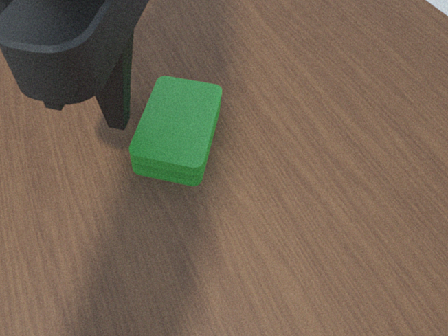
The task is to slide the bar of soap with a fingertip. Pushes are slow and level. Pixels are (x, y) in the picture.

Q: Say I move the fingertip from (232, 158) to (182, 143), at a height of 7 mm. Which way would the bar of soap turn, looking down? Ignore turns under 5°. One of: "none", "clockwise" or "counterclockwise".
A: clockwise
